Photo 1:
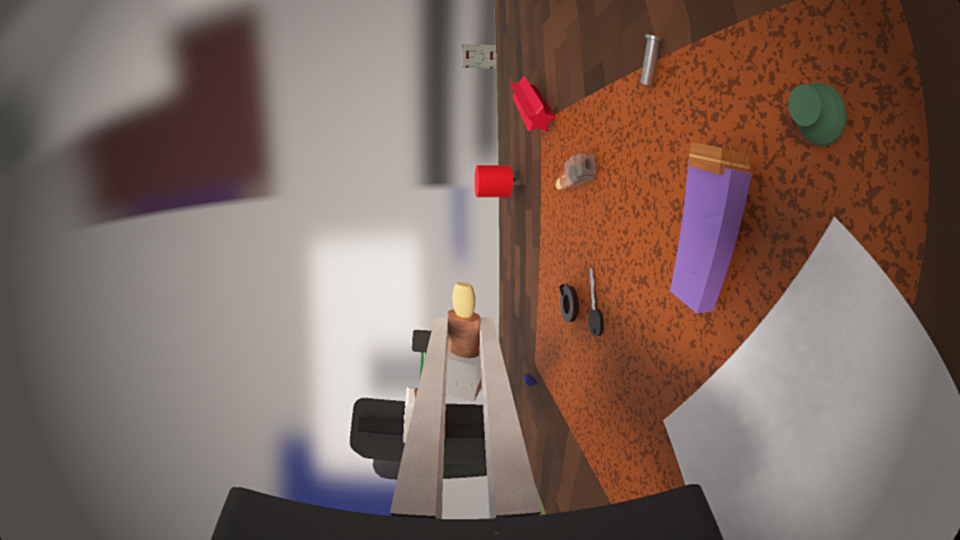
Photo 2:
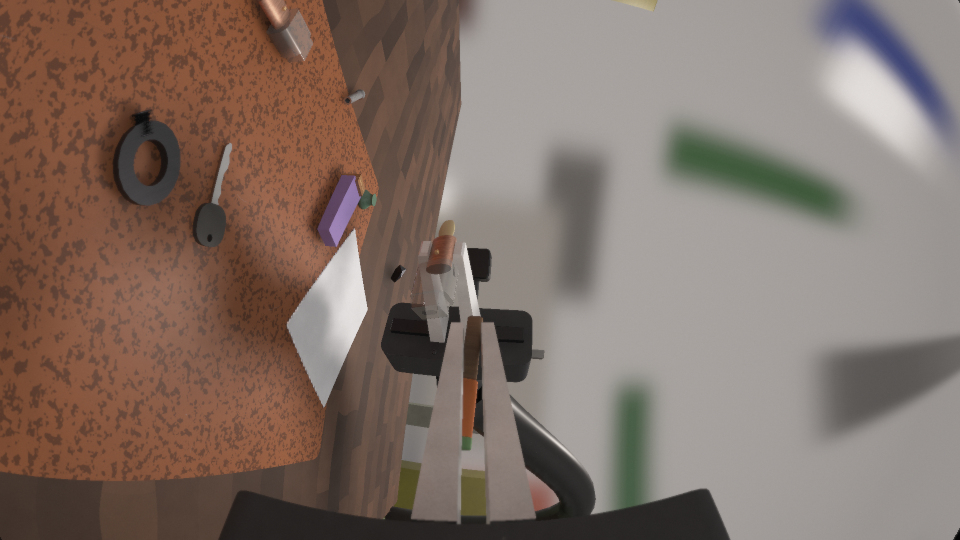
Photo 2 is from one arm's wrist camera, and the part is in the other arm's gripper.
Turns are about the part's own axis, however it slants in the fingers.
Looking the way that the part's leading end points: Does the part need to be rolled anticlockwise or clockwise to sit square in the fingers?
Anticlockwise
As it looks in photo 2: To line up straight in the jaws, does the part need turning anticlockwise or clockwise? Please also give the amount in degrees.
Clockwise, 20°
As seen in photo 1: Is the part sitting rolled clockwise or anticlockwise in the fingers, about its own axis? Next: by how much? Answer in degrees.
Clockwise, 20°
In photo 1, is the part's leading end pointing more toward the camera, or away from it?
Away
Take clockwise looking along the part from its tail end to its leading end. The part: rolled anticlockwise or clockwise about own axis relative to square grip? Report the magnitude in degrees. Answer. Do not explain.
Clockwise, 20°
